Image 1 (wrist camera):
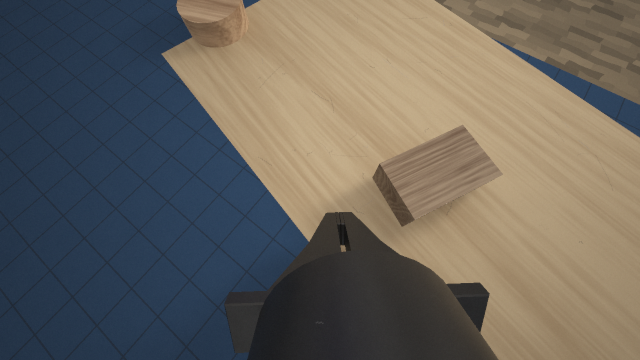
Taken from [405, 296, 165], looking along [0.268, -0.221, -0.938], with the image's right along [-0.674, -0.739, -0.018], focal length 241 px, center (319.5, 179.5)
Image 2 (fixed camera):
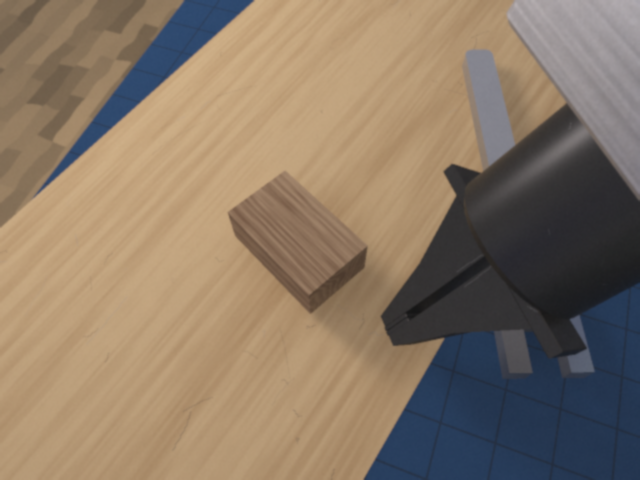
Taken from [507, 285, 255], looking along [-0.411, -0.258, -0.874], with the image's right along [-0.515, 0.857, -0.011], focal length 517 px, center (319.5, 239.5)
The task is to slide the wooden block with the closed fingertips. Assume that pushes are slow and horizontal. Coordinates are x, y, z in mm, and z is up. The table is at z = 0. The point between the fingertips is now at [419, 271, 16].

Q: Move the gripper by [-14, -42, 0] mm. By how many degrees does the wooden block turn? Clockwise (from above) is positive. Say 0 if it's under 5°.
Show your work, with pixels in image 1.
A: The push goes from [338, 222] to [400, 194].
In image 1, it goes mostly right.
The center of mass is at [432, 176].
The push's line passes through the center of mass.
Pushing right, through the center of mass, slides it with almost no turn.
Answer: 0
